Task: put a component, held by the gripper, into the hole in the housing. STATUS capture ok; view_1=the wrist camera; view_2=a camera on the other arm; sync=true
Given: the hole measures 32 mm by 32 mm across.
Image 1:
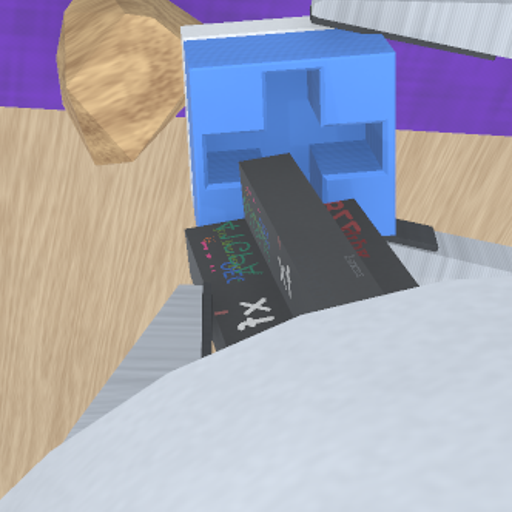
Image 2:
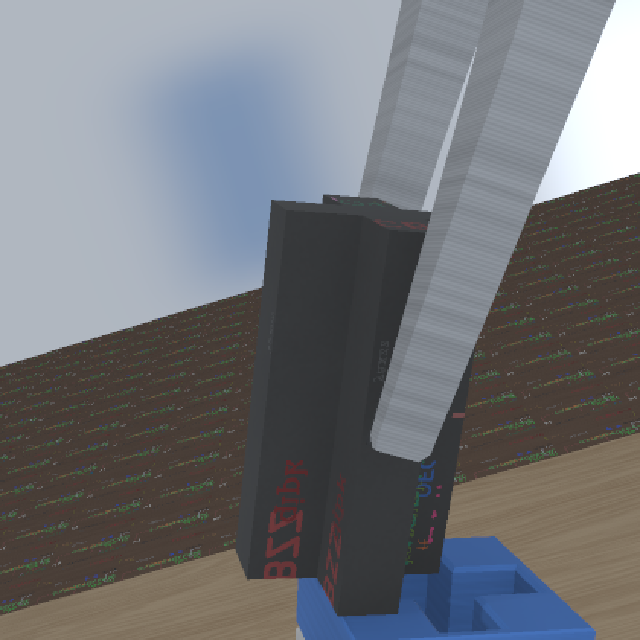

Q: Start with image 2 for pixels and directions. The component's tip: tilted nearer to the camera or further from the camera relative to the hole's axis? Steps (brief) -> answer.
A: If it were straight, the component would be seen about 67° from end-on
It's seen about 62° from end-on
Its back end leans 67 - 62 = 5° nearer to the camera, so its tip points further from the camera
So: further
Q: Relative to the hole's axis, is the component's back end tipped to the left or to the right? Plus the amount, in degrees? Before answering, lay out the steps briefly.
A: Tip at (336, 561)
50 mm back along its center line: (376, 259)
If it were straight, that would be at (352, 253)
The difference has a component of 25.6 px to the right
At about 6.63 px/mm, that's 25.6 / 6.63 = 3.9 mm
Its back end leans asin(3.9 / 50) = 4° that way, so its tip points to the left
So: 4° right
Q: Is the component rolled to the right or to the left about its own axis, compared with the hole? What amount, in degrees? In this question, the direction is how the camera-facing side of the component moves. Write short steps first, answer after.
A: Across its tip, its midline runs from (241, 564) to (428, 559)
Matched to the hole, that would run from (240, 561) to (429, 562)
So it's rolled about 3° to the right
So: 3° right
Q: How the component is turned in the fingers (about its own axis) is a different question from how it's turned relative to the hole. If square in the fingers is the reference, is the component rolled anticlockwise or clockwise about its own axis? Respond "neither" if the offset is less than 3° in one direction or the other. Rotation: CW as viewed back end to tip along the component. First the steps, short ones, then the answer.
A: Across its tip, its midline runs from (241, 564) to (428, 559)
Square in the fingers, that would run from (239, 558) to (431, 564)
So it's rolled about 6° anticlockwise
So: anticlockwise
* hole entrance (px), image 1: (295, 155)
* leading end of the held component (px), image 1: (272, 236)
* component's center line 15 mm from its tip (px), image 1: (295, 280)
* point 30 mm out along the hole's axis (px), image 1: (331, 246)
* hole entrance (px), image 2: (434, 582)
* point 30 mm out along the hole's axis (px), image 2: (447, 400)
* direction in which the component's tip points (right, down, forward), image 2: [-0.11, 0.96, 0.25]
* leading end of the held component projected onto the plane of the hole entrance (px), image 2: (336, 573)
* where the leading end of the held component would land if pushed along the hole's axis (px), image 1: (270, 230)
